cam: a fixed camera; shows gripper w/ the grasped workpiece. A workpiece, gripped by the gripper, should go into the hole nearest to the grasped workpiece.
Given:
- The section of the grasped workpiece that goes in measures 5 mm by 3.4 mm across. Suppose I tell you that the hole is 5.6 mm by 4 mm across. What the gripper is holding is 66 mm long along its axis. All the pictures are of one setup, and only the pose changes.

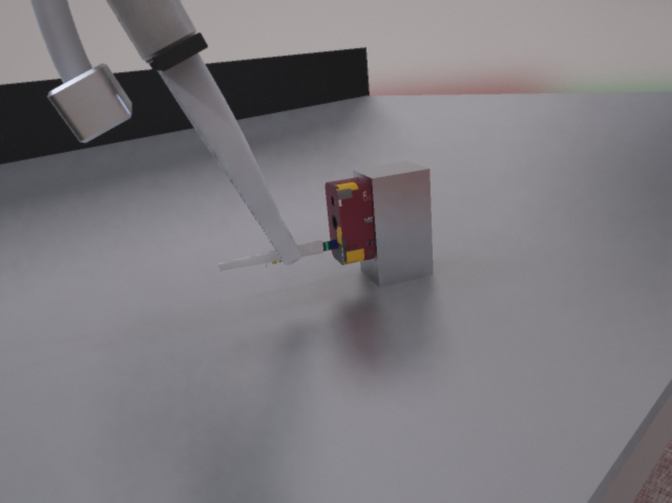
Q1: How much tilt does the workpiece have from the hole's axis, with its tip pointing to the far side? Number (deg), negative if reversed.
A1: 0

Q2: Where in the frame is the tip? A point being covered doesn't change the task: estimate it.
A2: [336, 243]

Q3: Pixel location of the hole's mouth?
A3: [336, 243]

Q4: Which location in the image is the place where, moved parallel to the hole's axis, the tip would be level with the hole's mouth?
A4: [336, 243]

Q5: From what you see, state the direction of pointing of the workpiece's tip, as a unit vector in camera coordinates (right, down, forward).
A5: [0.94, -0.19, 0.28]

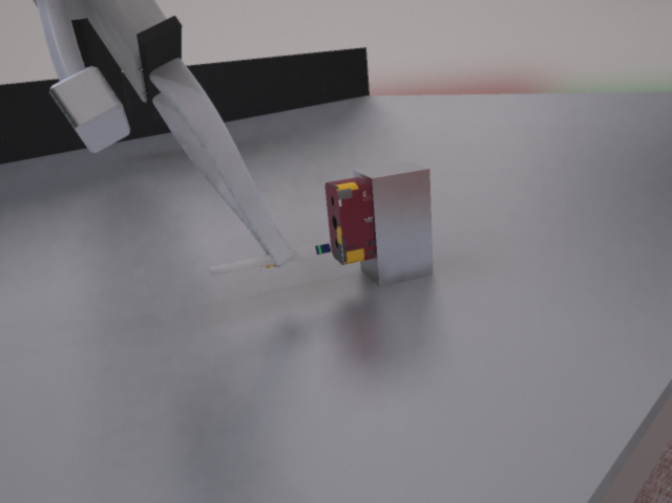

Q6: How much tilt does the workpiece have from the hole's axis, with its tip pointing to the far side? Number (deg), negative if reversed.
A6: 0

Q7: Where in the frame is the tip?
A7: [329, 247]

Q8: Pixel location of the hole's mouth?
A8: [336, 243]

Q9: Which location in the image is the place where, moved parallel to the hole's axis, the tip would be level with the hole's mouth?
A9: [336, 246]

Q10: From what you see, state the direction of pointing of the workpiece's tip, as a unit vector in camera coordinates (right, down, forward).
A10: [0.94, -0.19, 0.28]

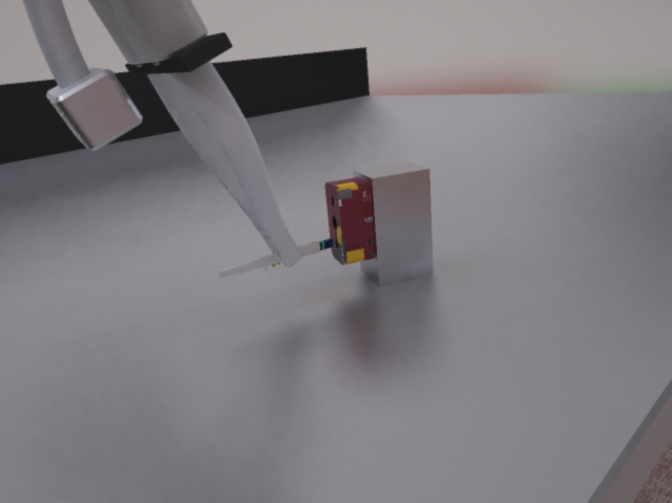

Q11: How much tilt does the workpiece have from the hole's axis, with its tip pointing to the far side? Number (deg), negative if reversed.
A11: +10

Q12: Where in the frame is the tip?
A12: [331, 242]

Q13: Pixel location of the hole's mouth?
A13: [336, 243]

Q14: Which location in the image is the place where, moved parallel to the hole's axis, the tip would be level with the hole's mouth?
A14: [334, 241]

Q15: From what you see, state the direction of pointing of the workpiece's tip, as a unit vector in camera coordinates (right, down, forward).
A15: [0.86, -0.26, 0.44]

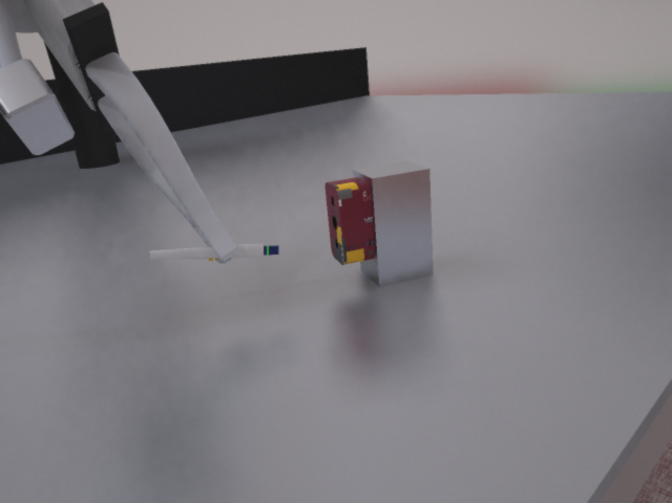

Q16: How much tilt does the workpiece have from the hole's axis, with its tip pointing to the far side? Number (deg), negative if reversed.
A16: +2

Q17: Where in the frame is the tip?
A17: [278, 249]

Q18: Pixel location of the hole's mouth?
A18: [336, 243]

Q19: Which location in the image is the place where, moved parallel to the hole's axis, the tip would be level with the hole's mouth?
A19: [335, 238]

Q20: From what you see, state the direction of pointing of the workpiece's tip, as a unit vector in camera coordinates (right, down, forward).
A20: [0.95, -0.04, 0.31]

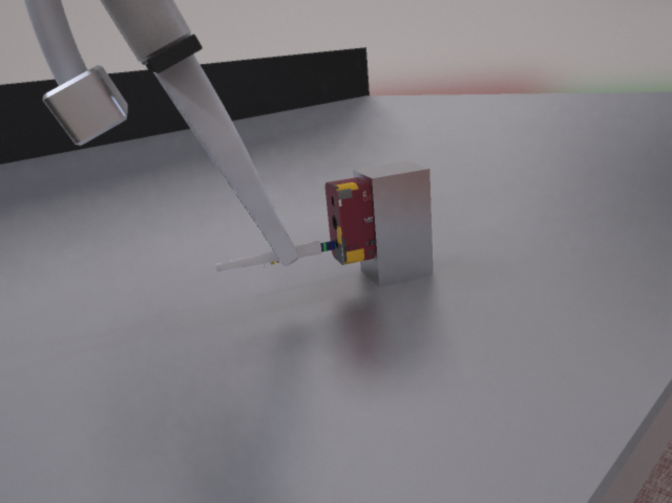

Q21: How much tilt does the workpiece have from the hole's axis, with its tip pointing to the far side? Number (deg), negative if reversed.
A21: 0

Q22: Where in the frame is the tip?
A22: [334, 244]

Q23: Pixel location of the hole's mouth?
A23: [336, 243]

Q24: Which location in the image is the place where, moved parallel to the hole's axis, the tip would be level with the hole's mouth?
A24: [336, 243]

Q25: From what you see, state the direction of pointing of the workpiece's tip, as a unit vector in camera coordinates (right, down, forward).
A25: [0.94, -0.19, 0.28]

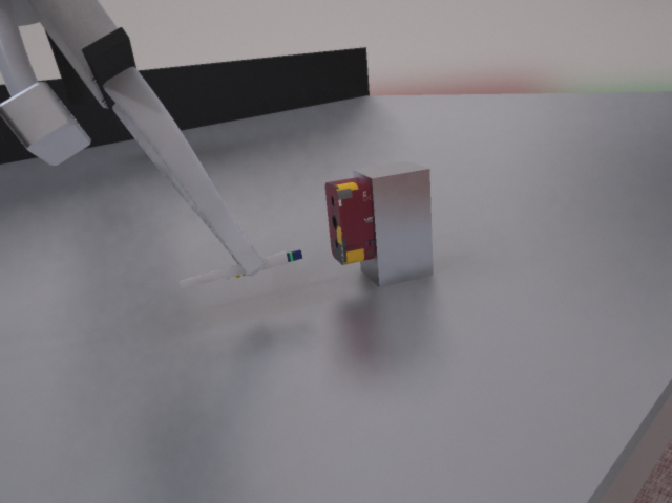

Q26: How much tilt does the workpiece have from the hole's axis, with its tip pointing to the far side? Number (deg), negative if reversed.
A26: -1

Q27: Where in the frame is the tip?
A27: [301, 253]

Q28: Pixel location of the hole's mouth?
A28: [336, 243]

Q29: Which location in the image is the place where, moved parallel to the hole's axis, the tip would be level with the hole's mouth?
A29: [336, 246]

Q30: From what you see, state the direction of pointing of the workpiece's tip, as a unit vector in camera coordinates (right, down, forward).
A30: [0.93, -0.24, 0.26]

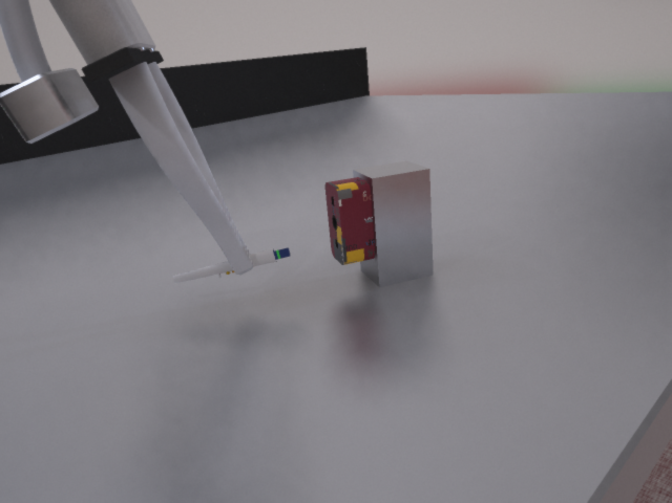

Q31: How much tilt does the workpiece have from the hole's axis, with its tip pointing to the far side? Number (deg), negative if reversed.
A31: -18

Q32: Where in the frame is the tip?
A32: [289, 251]

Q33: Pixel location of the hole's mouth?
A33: [336, 243]

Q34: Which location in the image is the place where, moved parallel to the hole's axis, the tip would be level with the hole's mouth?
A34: [334, 242]

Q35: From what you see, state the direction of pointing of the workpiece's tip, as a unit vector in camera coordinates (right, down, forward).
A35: [0.97, -0.24, -0.03]
